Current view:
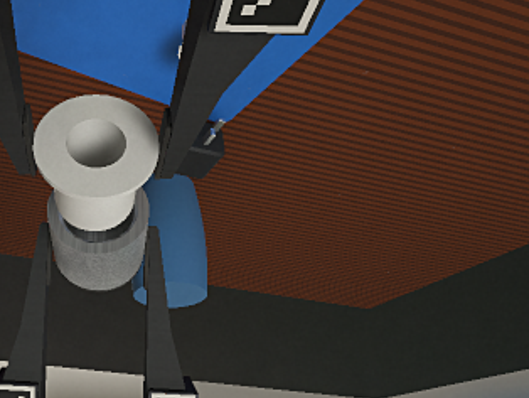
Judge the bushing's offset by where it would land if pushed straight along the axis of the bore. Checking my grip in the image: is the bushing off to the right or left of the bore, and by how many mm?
Left, 0.9 mm

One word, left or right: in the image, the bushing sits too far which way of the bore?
left

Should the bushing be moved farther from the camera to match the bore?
Yes

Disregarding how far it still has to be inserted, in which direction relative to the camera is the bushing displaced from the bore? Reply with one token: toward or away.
toward

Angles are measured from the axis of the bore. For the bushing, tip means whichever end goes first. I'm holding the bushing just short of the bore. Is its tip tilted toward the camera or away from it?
Away from the camera.
